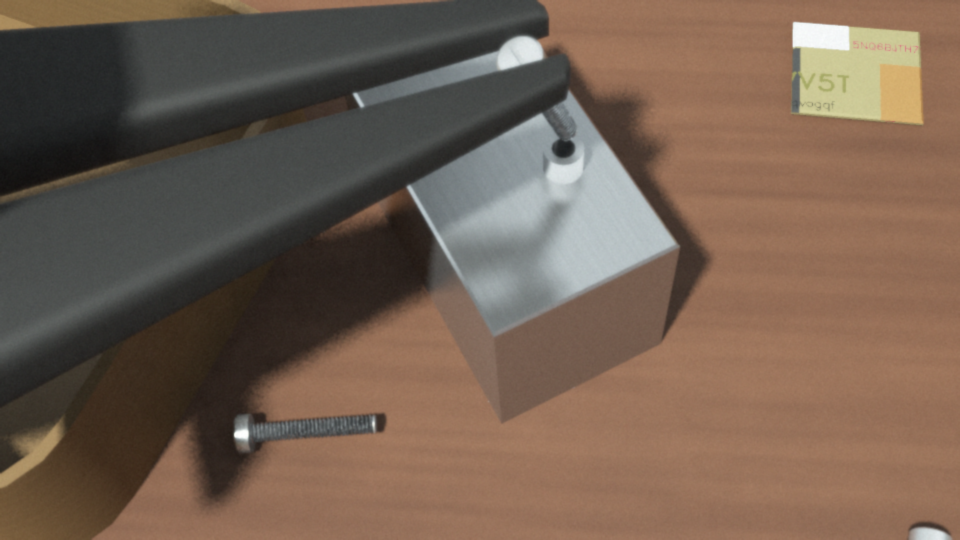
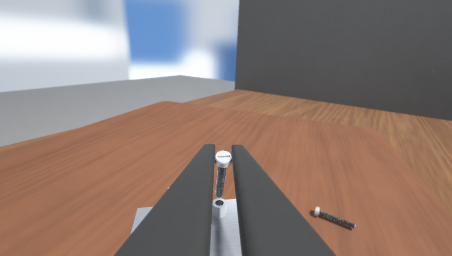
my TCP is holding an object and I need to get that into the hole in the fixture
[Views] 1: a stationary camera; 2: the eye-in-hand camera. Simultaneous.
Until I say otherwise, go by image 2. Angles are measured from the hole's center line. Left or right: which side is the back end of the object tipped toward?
Right
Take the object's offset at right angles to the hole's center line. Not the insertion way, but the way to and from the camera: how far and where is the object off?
0.7 mm too far from the camera
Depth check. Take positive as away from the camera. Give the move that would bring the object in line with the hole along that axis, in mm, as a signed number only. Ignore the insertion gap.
-0.7
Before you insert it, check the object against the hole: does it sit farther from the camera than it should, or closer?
Farther
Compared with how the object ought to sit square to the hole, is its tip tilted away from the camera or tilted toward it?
Away from the camera
